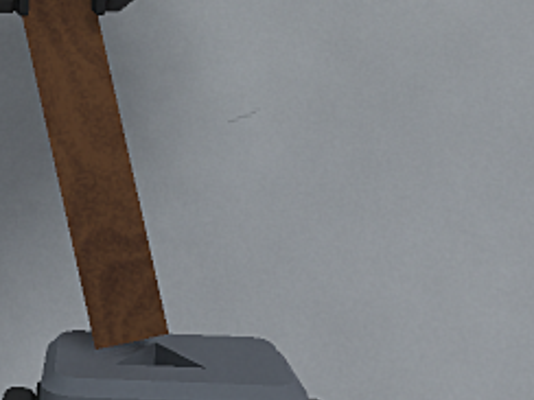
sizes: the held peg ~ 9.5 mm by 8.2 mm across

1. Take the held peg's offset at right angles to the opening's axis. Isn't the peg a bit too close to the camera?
No

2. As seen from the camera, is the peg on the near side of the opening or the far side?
far

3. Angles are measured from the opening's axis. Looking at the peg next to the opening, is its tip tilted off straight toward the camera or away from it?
Its tip is tilted off away from the camera.

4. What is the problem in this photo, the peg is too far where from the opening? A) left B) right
A

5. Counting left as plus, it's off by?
3 mm

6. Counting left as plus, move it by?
-3 mm

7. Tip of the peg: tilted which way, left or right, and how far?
14° to the right

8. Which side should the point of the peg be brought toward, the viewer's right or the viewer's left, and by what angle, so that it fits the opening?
The viewer's left, 14°
